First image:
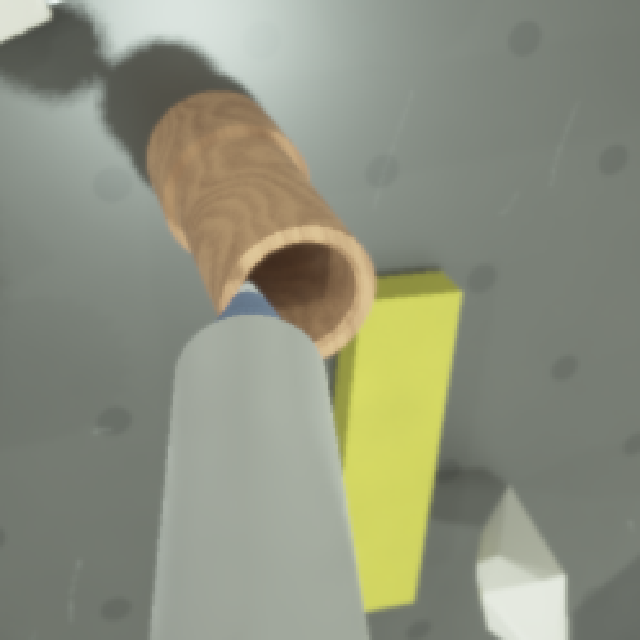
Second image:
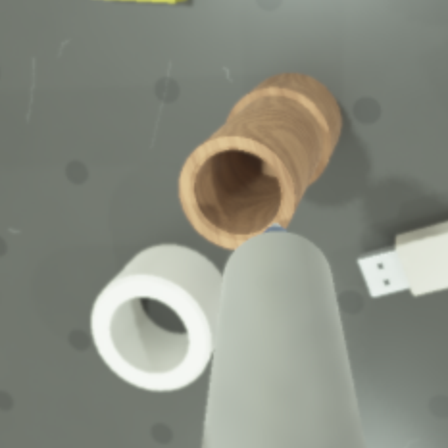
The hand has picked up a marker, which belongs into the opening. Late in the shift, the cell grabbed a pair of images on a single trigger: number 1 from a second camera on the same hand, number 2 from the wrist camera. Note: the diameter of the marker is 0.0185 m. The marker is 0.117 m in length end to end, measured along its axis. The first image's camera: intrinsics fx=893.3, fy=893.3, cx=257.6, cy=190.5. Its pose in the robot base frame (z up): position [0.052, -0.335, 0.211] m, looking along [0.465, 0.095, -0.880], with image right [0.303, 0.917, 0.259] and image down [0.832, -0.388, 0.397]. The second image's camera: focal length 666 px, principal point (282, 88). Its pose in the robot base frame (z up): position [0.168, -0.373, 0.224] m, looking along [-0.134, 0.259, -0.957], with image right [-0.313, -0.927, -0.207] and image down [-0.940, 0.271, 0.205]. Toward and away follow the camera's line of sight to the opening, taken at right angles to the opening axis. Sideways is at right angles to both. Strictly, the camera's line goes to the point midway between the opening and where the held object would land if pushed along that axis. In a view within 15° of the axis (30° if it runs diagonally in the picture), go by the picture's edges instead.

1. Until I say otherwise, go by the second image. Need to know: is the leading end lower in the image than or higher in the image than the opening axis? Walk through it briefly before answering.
Leading end at (275, 227), opening at (236, 194)
Gap along the axis ≈ 3.2 mm
Pushed straight in, it lands at (278, 220)
Its miss has a component of 23.3 px down in the image
Scale that way ≈ 4.53 px/mm
Offset = 23.3 / 4.53 = 5.1 mm
So: lower

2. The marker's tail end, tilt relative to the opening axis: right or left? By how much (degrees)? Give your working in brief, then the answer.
Leading end at (275, 227)
50 mm back along its center line: (281, 389)
If it were straight, that would be at (191, 382)
The difference has a component of 87.4 px right
At about 7.51 px/mm, that's 87.4 / 7.51 = 11.6 mm
Its tail end leans asin(11.6 / 50) = 13° that way, so its leading end points left
So: right, 13°

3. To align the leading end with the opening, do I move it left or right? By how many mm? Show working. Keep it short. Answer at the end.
Leading end at (275, 227), opening at (236, 194)
Gap along the axis ≈ 3.2 mm
Pushed straight in, it lands at (278, 220)
Its miss has a component of 42.6 px right
Scale that way ≈ 4.69 px/mm
Offset = 42.6 / 4.69 = 9.1 mm
So: left, 9.1 mm
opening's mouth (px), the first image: (299, 299)
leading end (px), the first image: (247, 287)
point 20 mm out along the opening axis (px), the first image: (344, 374)
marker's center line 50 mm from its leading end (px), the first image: (256, 554)
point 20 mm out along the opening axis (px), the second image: (205, 233)
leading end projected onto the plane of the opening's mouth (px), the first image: (242, 277)
